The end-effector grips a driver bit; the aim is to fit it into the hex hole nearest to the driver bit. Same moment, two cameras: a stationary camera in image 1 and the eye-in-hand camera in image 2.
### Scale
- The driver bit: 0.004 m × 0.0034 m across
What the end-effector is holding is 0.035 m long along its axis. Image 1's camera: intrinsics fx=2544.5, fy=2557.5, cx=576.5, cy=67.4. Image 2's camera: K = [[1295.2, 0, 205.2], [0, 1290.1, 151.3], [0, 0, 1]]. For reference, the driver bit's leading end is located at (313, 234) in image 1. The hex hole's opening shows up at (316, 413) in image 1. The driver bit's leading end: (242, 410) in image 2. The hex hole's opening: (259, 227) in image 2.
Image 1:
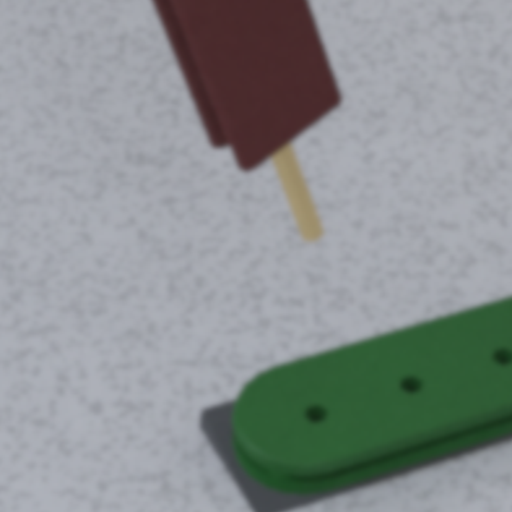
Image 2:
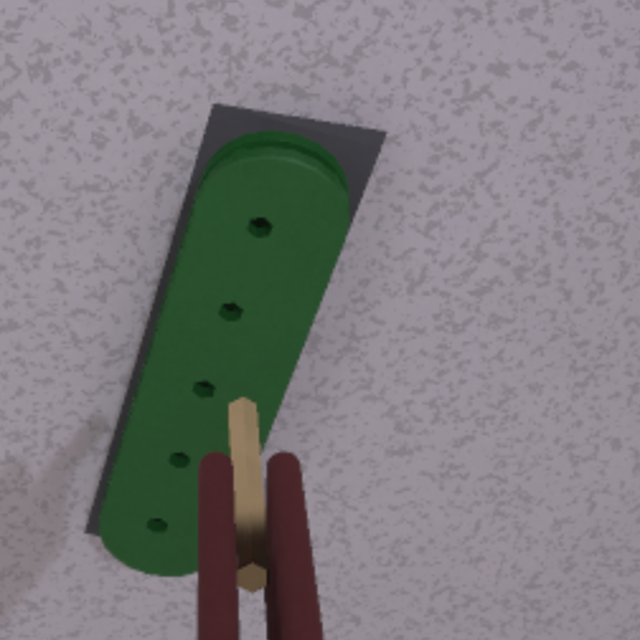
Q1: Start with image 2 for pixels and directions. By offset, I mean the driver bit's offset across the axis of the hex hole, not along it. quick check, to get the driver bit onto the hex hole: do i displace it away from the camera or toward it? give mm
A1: away from the camera, 1.6 mm
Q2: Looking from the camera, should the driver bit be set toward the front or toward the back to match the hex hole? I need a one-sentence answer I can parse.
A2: It should be set toward the back.
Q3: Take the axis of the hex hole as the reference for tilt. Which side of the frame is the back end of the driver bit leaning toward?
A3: Right
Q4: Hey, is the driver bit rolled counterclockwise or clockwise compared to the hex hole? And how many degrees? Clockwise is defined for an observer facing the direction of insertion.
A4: Unclear from this view: somewhere between 7.0 deg counterclockwise and 35.0 deg counterclockwise. A closer look or another angle would help.
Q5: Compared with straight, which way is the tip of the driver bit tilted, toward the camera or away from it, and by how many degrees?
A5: Away from the camera, 15.7°
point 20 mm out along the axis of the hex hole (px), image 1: (319, 329)
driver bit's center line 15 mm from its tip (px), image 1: (289, 170)
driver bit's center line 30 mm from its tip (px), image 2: (250, 549)
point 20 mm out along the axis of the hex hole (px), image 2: (251, 309)
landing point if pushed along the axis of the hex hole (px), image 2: (261, 219)
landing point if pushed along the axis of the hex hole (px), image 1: (307, 417)
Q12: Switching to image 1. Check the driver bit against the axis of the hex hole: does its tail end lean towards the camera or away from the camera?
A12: towards
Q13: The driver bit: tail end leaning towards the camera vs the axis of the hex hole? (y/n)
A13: yes
